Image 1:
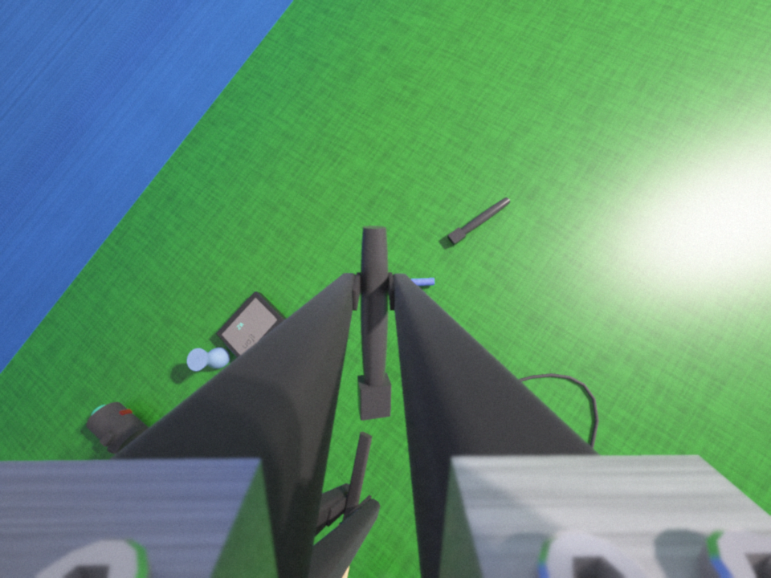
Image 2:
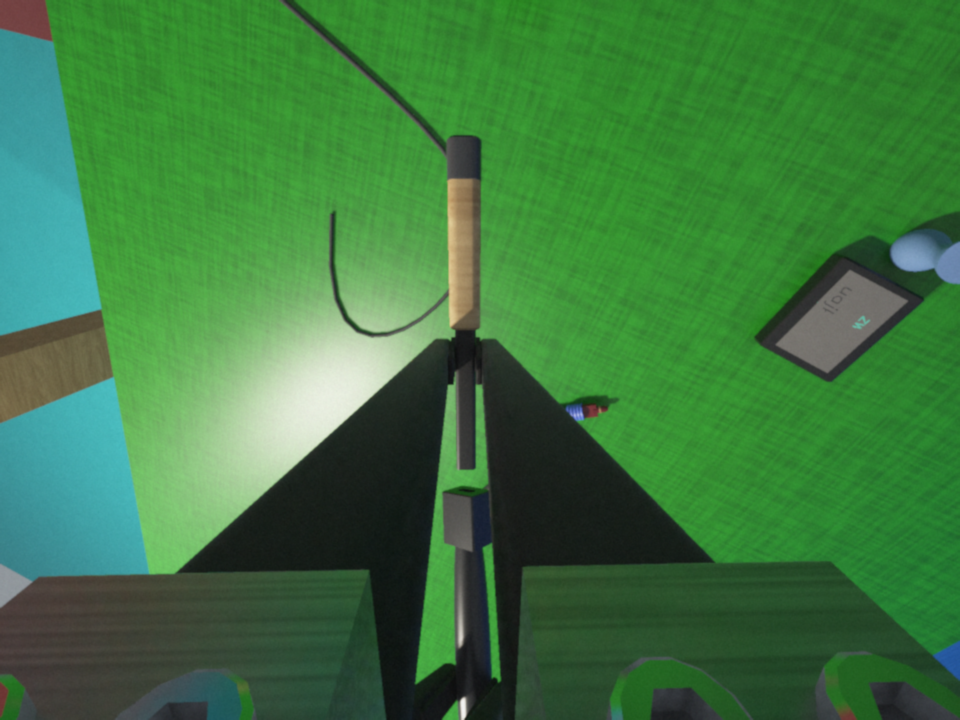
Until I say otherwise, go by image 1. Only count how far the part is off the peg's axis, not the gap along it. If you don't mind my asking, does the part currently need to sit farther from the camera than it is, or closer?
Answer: closer

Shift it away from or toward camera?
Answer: Toward

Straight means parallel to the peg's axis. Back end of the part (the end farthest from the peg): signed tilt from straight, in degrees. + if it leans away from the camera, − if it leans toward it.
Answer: -15°

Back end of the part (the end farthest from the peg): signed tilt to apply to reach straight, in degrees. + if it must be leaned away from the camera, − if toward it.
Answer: 15°

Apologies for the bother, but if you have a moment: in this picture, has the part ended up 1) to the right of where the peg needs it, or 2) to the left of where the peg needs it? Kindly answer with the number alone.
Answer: 1

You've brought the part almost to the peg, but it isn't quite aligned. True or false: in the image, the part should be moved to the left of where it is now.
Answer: True

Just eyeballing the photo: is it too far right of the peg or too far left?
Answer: It's too far right.

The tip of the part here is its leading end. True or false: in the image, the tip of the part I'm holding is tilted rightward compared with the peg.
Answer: True

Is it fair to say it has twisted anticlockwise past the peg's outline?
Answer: Yes

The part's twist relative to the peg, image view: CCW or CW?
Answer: CCW

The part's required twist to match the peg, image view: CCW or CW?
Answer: CW

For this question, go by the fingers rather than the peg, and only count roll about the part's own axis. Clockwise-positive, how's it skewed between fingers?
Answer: -11°

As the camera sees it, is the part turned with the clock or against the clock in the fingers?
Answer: against

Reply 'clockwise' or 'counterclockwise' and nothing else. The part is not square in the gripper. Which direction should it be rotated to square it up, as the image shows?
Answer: clockwise
